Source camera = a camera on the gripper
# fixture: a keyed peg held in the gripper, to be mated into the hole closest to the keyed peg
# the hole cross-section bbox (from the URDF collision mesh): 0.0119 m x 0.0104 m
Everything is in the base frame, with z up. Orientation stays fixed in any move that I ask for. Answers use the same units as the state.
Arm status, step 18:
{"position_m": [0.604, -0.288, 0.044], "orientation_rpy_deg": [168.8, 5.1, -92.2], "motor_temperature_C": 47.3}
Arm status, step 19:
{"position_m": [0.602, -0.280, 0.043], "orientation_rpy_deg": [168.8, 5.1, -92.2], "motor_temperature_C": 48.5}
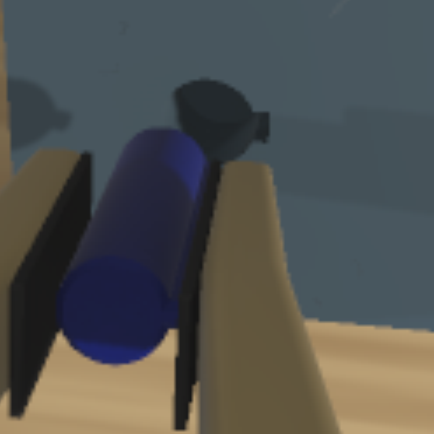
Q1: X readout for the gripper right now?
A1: 0.602 m

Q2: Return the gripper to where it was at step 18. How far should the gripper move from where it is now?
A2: [0.002, -0.008, 0.001]

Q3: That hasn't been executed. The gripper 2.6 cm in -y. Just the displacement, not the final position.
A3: [0.000, -0.026, 0.000]

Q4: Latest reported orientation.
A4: [168.8, 5.1, -92.2]

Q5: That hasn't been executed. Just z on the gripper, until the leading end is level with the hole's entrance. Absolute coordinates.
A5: [0.602, -0.280, 0.032]
